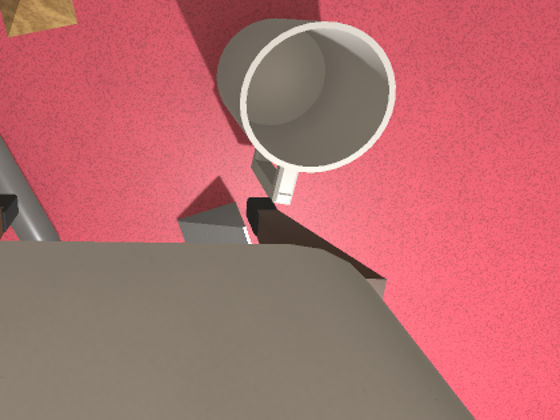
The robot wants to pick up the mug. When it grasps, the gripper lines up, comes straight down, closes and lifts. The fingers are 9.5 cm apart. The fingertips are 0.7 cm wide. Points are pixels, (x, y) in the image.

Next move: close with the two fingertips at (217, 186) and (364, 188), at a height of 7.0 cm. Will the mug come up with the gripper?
Yes.
